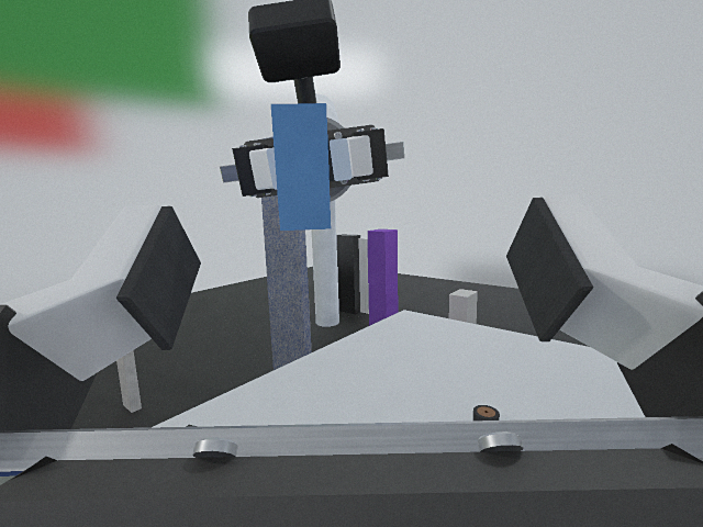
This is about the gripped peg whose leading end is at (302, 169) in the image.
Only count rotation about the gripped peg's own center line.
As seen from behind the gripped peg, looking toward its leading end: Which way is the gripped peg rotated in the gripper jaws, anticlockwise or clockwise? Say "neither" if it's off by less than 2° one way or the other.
anticlockwise
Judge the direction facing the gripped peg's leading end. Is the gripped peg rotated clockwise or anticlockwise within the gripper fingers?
clockwise
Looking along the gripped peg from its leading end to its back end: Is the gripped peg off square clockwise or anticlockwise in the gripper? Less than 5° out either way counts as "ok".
clockwise
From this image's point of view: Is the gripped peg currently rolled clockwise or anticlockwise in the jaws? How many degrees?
6° clockwise
